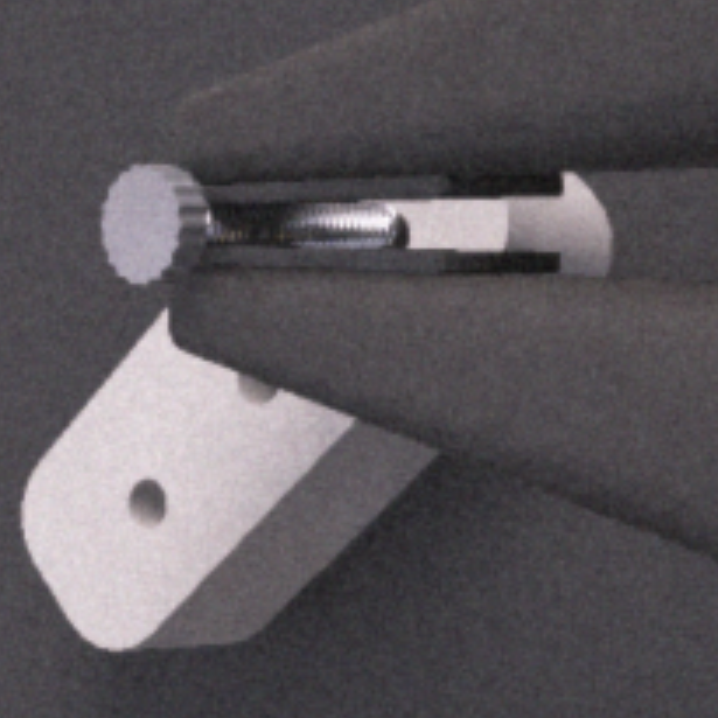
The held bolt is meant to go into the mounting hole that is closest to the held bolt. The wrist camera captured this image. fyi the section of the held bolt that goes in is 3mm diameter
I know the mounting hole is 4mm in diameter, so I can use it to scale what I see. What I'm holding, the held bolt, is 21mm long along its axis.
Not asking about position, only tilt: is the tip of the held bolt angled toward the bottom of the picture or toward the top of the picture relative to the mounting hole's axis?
up

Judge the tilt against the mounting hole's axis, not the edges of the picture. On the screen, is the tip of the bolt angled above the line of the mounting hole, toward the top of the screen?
Yes

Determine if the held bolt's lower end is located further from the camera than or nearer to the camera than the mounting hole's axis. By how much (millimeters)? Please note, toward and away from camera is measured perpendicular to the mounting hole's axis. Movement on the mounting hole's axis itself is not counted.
2.6 mm nearer

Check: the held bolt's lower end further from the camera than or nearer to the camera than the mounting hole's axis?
nearer

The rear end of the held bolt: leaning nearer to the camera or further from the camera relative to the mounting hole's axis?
further

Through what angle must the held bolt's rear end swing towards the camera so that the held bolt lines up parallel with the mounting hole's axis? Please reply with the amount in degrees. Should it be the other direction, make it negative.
+7
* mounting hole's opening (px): [384, 238]
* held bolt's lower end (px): [381, 224]
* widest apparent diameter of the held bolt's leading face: 45 px
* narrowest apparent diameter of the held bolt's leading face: 35 px
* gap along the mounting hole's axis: 4.7 mm
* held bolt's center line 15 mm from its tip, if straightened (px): [243, 194]
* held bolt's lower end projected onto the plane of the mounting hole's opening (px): [420, 233]
